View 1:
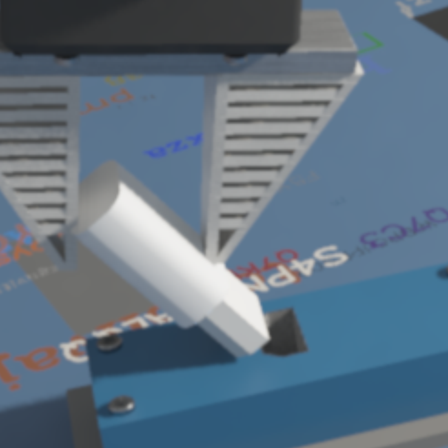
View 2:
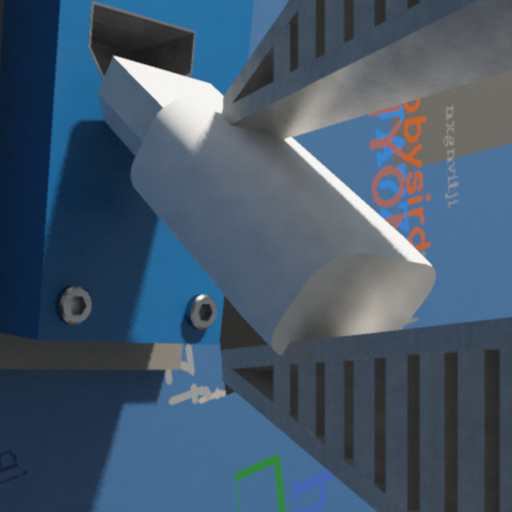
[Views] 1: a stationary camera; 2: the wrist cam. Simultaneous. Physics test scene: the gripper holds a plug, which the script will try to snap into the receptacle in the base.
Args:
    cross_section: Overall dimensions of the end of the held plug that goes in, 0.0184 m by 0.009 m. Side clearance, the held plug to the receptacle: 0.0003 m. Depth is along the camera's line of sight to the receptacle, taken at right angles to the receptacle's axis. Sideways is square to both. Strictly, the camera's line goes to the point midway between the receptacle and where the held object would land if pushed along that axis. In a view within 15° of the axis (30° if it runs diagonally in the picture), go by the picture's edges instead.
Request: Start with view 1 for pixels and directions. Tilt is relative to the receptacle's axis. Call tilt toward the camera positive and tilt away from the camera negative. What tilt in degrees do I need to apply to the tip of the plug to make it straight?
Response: +3°
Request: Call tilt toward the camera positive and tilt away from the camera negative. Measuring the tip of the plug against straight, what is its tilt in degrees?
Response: -3°
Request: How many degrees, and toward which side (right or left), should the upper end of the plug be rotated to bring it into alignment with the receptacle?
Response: 34° to the right
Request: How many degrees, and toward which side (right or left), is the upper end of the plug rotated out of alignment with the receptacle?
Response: 34° to the left
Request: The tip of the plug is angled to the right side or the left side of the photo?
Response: It is angled to the right side.
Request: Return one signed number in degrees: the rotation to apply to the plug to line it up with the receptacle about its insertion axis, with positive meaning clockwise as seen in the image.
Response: -2
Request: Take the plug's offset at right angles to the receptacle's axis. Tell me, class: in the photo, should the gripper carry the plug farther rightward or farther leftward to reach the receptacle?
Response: It should carry it farther rightward.
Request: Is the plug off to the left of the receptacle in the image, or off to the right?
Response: It's off to the left.
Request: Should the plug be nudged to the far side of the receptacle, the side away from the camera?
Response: Yes
